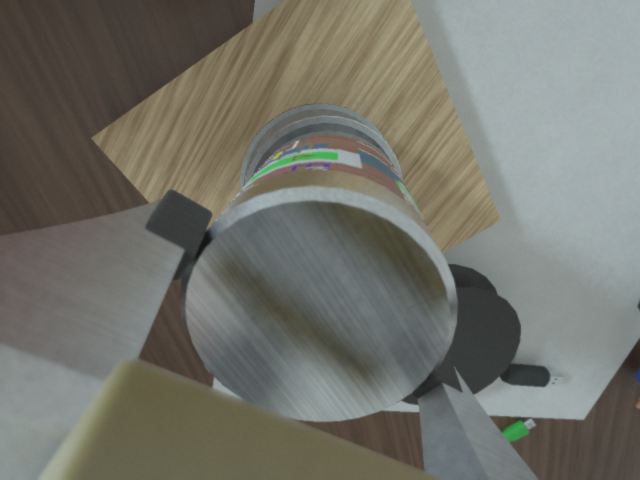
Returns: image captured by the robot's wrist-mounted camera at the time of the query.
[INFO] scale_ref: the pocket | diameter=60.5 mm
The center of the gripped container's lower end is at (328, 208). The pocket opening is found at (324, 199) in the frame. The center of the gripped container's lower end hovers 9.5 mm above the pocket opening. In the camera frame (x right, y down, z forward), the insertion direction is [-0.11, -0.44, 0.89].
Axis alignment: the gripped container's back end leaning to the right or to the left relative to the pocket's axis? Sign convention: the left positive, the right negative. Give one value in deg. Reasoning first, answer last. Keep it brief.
Leading end at (328, 208)
50 mm back along its center line: (321, 269)
If it were straight, that would be at (353, 276)
The difference has a component of 27.4 px to the left
At about 3.77 px/mm, that's 27.4 / 3.77 = 7.3 mm
Its back end leans asin(7.3 / 50) = 8° that way, so its leading end points to the right
Answer: 8
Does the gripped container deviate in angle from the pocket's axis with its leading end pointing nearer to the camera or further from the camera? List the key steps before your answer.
Leading end at (328, 208)
50 mm back along its center line: (321, 269)
If it were straight, that would be at (353, 276)
The difference has a component of 15.5 px nearer to the camera
At about 3.2 px/mm, that's 15.5 / 3.2 = 4.8 mm
Its back end leans asin(4.8 / 50) = 6° that way, so its leading end points further from the camera
Answer: Further
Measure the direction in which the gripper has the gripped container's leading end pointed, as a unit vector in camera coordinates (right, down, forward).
[0.05, -0.40, 0.91]
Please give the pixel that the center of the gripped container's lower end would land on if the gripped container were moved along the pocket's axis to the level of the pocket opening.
(325, 199)
